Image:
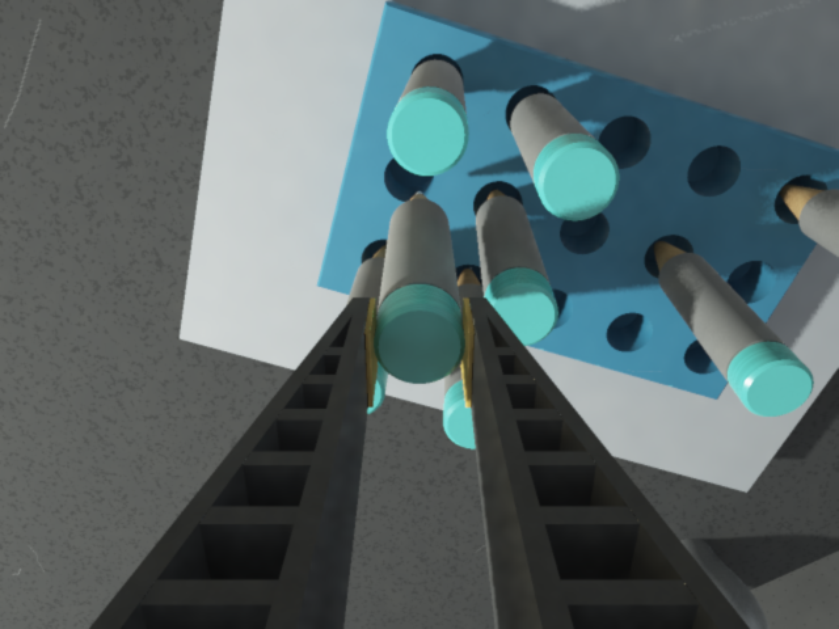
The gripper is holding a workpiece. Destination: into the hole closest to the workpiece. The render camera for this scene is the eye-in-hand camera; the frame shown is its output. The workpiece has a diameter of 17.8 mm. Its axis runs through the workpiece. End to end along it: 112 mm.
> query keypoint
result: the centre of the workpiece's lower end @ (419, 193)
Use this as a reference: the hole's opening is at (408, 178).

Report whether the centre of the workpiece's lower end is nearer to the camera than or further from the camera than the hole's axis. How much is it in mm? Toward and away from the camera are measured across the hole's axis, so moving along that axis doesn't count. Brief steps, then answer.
Leading end at (419, 193), hole at (408, 178)
Gap along the axis ≈ 13.5 mm
Pushed straight in, it lands at (421, 183)
Its miss has a component of 2.7 px further from the camera
Scale that way ≈ 2.64 px/mm
Offset = 2.7 / 2.64 = 1.0 mm
=> 1.0 mm further
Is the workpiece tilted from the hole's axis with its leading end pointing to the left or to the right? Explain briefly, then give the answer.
Leading end at (419, 193)
50 mm back along its center line: (419, 240)
If it were straight, that would be at (411, 244)
The difference has a component of 7.1 px to the right
At about 3.54 px/mm, that's 7.1 / 3.54 = 2.0 mm
Its rear end leans asin(2.0 / 50) = 2° that way, so its leading end points to the left
=> Left
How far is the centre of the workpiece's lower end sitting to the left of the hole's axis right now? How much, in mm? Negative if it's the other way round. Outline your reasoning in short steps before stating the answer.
Leading end at (419, 193), hole at (408, 178)
Gap along the axis ≈ 13.5 mm
Pushed straight in, it lands at (421, 183)
Its miss has a component of 13.1 px to the right
Scale that way ≈ 2.68 px/mm
Offset = 13.1 / 2.68 = 4.9 mm
=> -4.9
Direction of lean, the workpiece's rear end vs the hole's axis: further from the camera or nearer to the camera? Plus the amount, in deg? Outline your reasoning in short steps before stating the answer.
Leading end at (419, 193)
50 mm back along its center line: (419, 240)
If it were straight, that would be at (411, 244)
The difference has a component of 5.2 px nearer to the camera
At about 3.33 px/mm, that's 5.2 / 3.33 = 1.6 mm
Its rear end leans asin(1.6 / 50) = 2° that way, so its leading end points further from the camera
=> 2 degrees nearer
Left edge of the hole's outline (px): (384, 173)
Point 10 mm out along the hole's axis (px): (407, 185)
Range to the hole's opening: 23.7 cm
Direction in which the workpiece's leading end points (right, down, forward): [0.00, -0.44, 0.90]
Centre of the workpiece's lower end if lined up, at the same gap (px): (406, 188)
